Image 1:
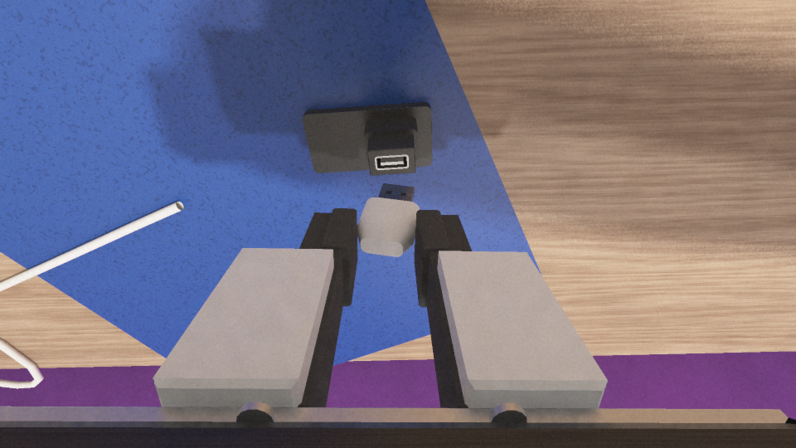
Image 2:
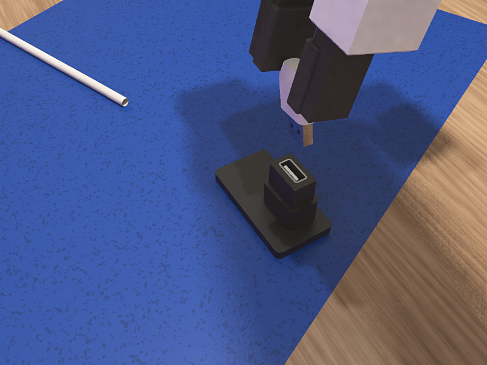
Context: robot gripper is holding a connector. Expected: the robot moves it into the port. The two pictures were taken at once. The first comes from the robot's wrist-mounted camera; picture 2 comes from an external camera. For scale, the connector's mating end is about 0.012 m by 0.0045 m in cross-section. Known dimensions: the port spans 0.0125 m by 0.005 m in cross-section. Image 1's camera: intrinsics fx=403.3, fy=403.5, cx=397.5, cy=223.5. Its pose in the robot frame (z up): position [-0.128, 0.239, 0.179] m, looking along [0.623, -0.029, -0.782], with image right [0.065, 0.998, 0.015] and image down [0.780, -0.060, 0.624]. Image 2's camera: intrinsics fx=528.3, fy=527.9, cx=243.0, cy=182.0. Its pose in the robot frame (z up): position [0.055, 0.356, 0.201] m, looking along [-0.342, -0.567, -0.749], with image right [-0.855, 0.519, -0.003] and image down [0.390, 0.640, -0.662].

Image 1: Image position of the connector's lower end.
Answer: [398, 189]
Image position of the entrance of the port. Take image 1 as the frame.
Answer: [391, 162]
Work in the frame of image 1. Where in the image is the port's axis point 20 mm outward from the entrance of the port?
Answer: [392, 189]
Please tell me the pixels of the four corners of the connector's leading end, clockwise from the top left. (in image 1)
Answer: [382, 182], [414, 186], [414, 196], [382, 192]
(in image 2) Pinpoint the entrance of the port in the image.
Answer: [292, 170]
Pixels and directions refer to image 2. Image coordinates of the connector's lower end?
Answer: [300, 138]
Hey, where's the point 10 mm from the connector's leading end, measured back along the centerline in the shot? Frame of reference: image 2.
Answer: [299, 117]
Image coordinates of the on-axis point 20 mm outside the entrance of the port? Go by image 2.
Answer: [296, 137]
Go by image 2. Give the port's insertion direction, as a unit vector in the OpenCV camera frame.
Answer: [0.00, 0.66, 0.75]
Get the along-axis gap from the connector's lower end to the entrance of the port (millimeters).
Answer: 21.1 mm
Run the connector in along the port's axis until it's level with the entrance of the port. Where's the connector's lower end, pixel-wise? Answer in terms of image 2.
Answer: [296, 173]
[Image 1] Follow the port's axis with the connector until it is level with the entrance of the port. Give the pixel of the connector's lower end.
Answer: [397, 161]
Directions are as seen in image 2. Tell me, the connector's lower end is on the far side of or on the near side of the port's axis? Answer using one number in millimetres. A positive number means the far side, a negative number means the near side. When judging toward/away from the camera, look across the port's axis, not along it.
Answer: -1.7
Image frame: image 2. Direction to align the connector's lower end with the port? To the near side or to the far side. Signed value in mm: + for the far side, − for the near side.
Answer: 1.7
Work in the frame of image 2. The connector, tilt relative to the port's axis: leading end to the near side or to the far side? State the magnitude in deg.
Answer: near side, 8 degrees
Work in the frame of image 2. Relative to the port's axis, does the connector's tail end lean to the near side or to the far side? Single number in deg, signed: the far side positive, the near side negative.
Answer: 8
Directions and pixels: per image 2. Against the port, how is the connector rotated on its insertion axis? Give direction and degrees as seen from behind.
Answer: Clockwise 5°
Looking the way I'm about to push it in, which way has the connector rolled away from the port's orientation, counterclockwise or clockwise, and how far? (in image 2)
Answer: Clockwise, 5°.
